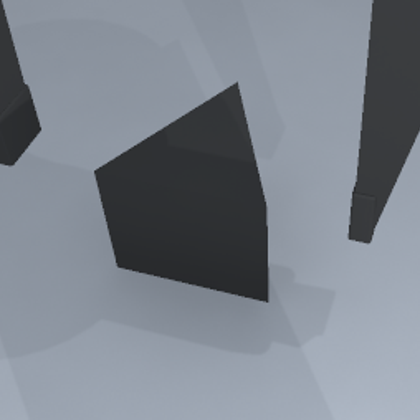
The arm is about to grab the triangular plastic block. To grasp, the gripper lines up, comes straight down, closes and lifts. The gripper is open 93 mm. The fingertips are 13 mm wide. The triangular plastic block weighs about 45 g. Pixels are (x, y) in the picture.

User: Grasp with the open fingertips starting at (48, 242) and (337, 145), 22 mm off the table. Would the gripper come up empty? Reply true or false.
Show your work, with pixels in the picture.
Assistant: Way in: clear.
The fingers overlap it by 19 mm from their tips.
Width at the pads: 47 mm
Once gripped, the pads press on it about 10° from head-on.
Weight: about 45 g
Center of mass: (205, 200), 8 mm horizontally from the middle of where it's gripped
The pads can hold that.
Answer: false
